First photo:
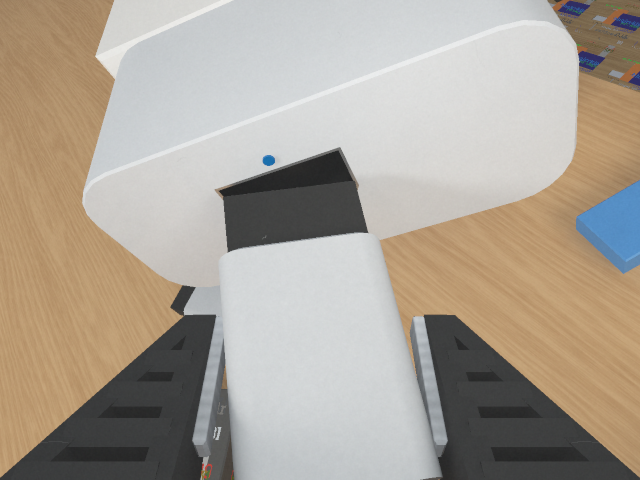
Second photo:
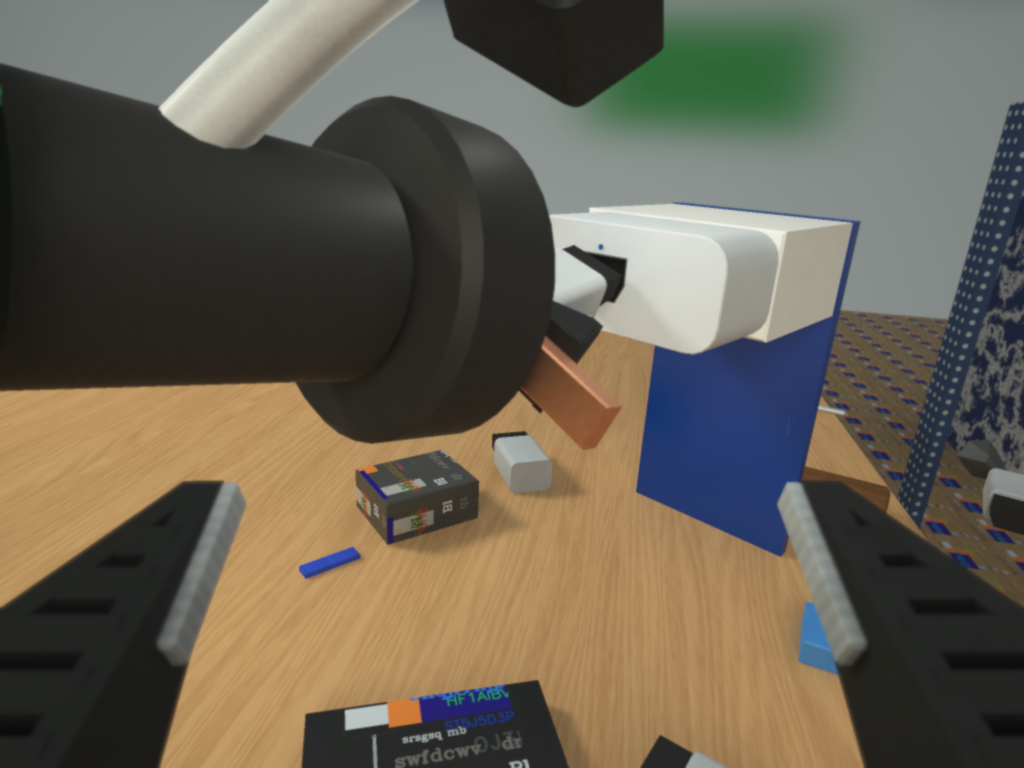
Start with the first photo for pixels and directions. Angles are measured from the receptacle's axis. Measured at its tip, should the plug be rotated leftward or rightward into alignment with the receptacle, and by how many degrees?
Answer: Rightward, 5.6°
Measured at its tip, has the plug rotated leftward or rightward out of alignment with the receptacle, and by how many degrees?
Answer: Leftward, 5.6°
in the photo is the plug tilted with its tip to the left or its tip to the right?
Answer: left
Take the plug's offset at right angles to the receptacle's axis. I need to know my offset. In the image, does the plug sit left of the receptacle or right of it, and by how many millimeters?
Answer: Left of it, 0.8 mm
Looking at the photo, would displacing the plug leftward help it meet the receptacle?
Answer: No
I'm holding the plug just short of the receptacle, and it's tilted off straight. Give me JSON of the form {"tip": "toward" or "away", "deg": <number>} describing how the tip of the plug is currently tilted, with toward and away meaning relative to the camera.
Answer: {"tip": "toward", "deg": 5.6}
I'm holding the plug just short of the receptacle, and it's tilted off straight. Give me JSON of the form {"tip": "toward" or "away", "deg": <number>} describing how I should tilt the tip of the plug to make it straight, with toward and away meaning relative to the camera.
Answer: {"tip": "away", "deg": 5.6}
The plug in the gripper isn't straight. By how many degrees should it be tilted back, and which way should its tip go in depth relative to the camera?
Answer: 5.6°, tip away from the camera
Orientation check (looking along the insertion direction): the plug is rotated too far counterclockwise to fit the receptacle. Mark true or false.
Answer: False
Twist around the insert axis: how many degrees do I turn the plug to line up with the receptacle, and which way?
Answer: 21.7°, counterclockwise
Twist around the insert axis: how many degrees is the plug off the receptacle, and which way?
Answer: 21.7°, clockwise
